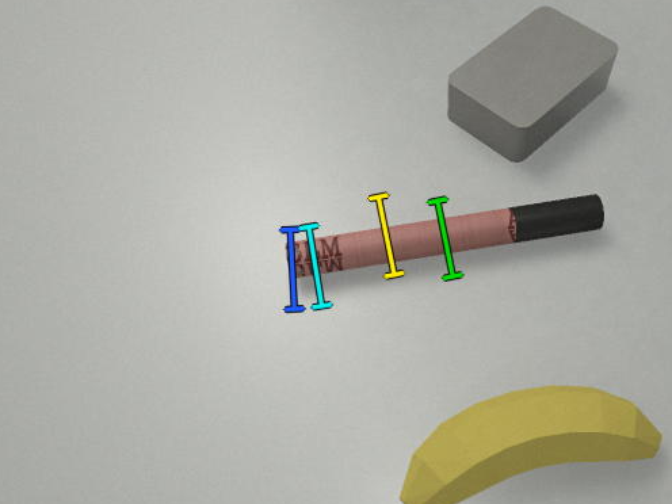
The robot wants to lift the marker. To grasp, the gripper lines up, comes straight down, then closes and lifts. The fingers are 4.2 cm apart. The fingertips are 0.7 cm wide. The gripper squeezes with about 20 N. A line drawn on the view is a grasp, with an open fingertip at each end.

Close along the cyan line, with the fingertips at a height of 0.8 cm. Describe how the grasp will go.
It's held firmly, and lifts cleanly.
